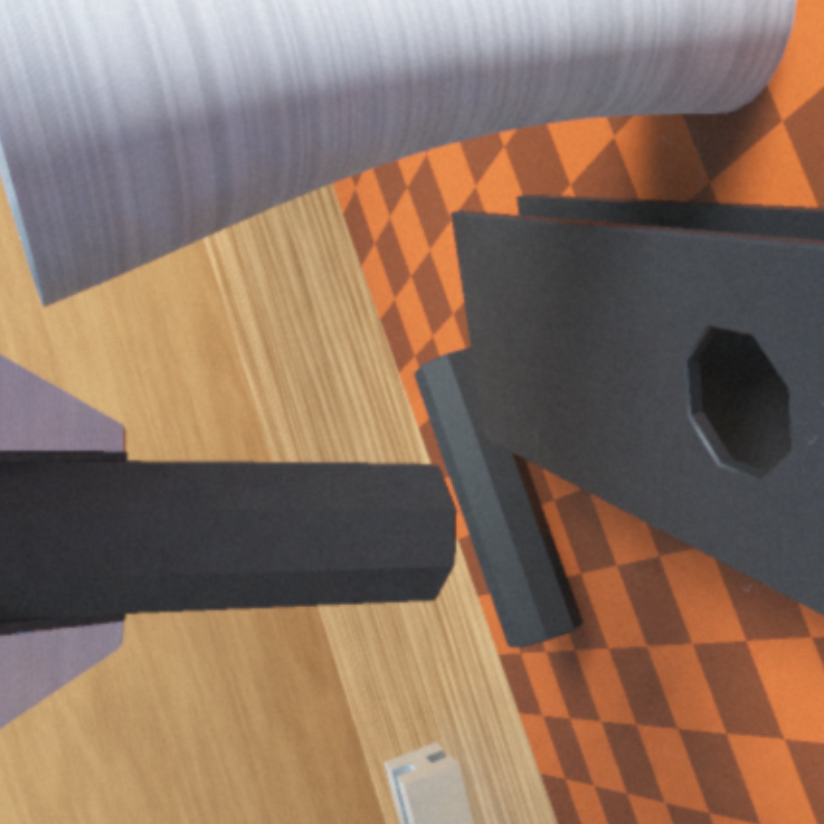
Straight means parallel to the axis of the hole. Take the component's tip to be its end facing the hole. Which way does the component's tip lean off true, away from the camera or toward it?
Away
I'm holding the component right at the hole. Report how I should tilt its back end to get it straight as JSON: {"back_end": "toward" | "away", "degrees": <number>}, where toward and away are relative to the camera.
{"back_end": "away", "degrees": 7}
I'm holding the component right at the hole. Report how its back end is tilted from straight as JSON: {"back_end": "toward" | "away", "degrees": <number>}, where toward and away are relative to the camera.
{"back_end": "toward", "degrees": 7}
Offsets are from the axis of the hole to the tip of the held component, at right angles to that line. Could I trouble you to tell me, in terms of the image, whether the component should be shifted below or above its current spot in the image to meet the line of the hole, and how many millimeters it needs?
Above, 3.2 mm
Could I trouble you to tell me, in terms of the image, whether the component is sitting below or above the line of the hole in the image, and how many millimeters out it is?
Below, 3.2 mm
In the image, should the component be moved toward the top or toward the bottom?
Top
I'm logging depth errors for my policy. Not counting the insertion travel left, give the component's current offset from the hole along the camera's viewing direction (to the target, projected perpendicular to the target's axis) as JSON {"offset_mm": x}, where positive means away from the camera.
{"offset_mm": 6.8}
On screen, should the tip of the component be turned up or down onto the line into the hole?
up
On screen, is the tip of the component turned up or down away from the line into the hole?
down
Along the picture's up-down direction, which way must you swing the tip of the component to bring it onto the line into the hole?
Upward
